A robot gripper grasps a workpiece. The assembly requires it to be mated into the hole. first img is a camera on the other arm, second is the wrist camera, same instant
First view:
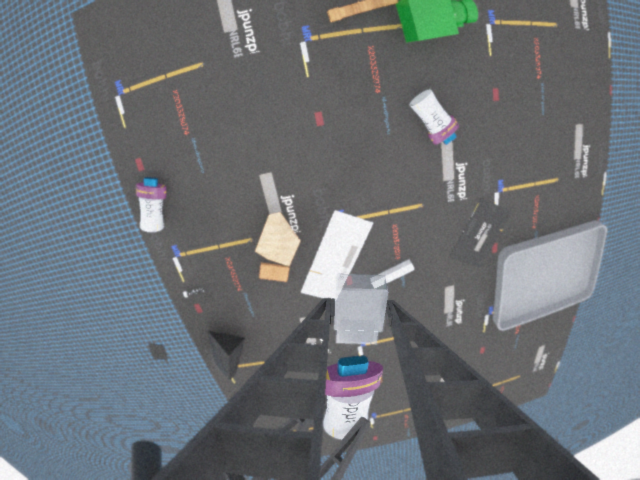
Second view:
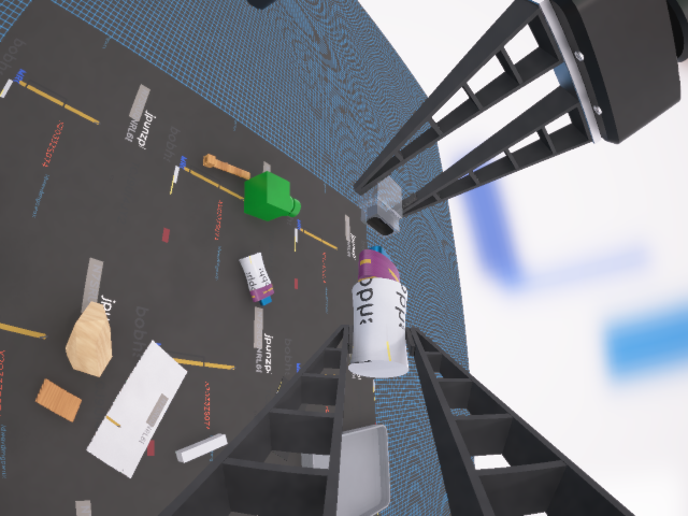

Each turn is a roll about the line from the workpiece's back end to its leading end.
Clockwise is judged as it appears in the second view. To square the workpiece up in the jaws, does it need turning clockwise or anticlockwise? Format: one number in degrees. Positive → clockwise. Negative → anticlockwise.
28
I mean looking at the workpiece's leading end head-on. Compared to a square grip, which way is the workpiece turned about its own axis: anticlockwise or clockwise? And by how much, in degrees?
28° clockwise
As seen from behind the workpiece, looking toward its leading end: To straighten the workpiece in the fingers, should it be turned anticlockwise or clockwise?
Clockwise
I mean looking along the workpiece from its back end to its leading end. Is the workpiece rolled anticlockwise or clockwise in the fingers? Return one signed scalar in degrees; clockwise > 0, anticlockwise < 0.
-28
